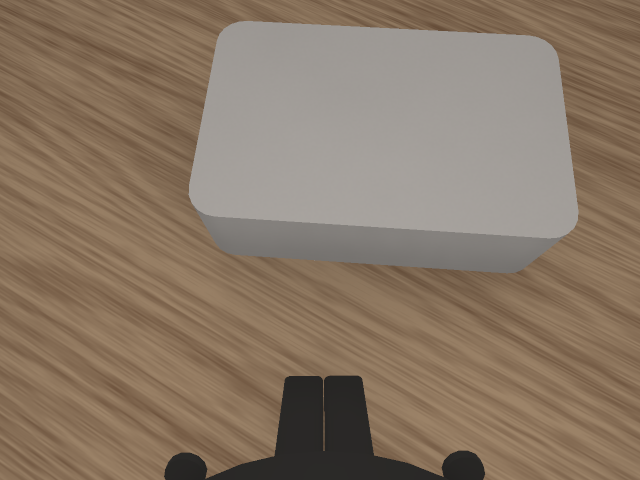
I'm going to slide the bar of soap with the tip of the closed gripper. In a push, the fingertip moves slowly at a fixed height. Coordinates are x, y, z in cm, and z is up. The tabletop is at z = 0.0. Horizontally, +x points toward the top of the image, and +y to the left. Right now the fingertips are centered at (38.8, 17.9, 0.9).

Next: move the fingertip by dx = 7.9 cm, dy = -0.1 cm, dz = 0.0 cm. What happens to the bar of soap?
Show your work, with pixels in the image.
The push goes from (323, 400) to (325, 112).
In the image, it goes mostly up.
The center of mass is at (377, 147). Projected to the push's height, it's at (376, 156).
The push's line passes left of the center of mass.
Pushing up, left of the center of mass, turns it clockwise.
Answer: It slides, and turns clockwise by about 25° (seen from above).
